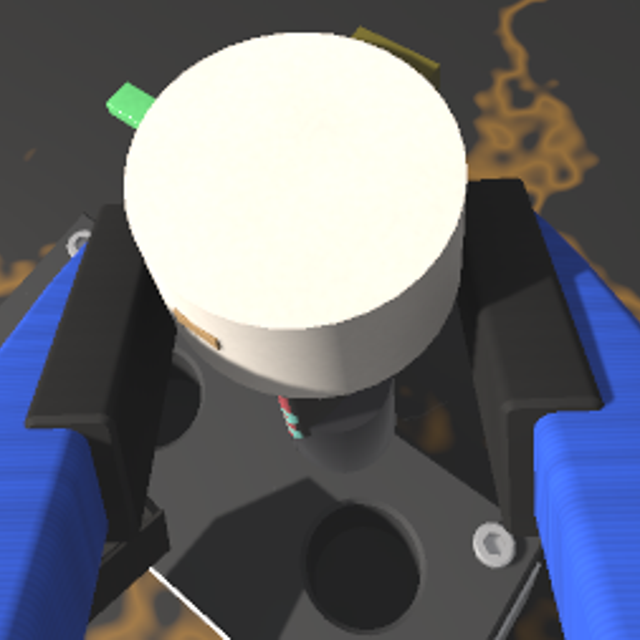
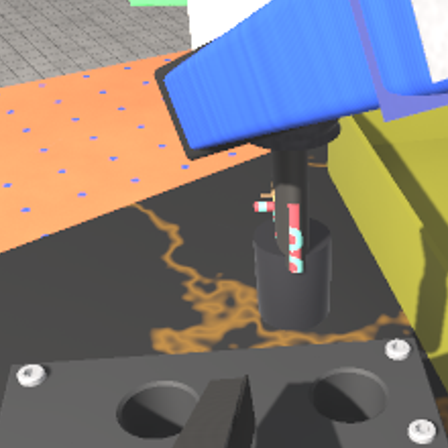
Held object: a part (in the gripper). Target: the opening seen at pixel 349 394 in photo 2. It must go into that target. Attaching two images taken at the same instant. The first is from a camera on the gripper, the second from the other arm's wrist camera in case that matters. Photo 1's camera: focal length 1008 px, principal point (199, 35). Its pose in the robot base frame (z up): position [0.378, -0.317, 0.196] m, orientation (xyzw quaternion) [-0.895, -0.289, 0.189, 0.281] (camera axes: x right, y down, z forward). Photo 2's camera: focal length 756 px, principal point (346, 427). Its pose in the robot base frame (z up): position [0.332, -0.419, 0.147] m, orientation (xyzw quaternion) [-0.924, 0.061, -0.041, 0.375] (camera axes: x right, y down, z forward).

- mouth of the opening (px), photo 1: (362, 563)
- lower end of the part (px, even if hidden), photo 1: (340, 418)
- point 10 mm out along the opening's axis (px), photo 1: (358, 549)
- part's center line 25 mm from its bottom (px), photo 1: (327, 353)
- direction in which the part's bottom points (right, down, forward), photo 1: [0.17, 0.62, 0.76]
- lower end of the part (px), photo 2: (294, 310)
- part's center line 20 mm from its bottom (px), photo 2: (292, 230)
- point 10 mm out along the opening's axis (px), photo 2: (350, 360)
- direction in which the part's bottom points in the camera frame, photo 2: [-0.02, 0.71, 0.71]
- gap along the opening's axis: 15.4 mm
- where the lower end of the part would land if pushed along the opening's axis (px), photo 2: (295, 362)
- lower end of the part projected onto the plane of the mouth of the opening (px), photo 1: (347, 448)
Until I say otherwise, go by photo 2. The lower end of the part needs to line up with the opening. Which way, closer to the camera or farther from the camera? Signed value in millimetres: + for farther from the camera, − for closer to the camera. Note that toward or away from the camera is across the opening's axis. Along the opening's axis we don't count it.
-10.8
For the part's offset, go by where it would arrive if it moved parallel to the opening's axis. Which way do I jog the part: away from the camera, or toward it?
toward
